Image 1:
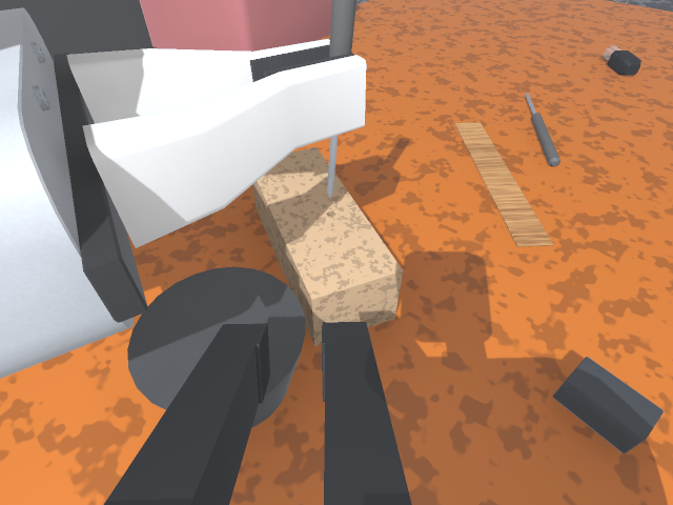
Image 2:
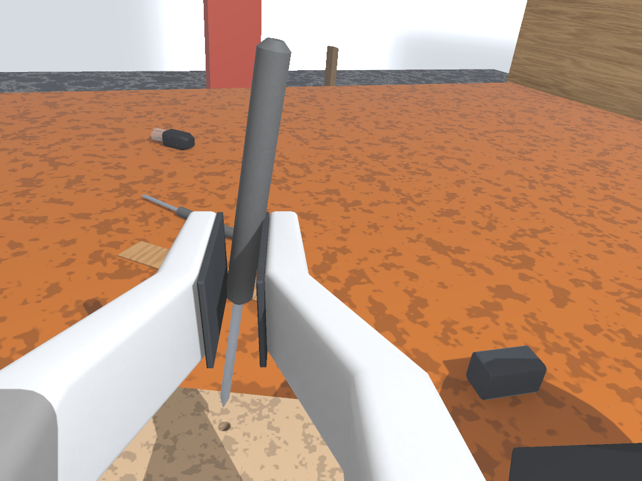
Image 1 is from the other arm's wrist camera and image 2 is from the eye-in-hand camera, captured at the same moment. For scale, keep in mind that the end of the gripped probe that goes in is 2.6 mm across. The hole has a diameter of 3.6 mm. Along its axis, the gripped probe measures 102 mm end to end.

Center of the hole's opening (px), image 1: (331, 213)
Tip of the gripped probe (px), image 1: (329, 198)
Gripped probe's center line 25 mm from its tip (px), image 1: (333, 150)
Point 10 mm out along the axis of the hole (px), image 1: (331, 195)
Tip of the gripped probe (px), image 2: (223, 406)
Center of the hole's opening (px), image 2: (224, 425)
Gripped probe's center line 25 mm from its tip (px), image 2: (232, 341)
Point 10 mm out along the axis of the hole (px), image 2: (223, 402)
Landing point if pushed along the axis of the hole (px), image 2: (224, 427)
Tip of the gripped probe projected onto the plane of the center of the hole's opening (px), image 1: (329, 214)
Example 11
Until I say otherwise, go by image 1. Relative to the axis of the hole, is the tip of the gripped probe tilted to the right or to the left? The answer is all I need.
Left
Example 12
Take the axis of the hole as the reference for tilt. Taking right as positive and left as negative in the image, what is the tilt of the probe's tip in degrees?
-3.5°
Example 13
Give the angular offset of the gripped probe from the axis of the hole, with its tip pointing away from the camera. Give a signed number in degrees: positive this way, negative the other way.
5.8
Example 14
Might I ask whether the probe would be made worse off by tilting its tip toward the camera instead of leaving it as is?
No
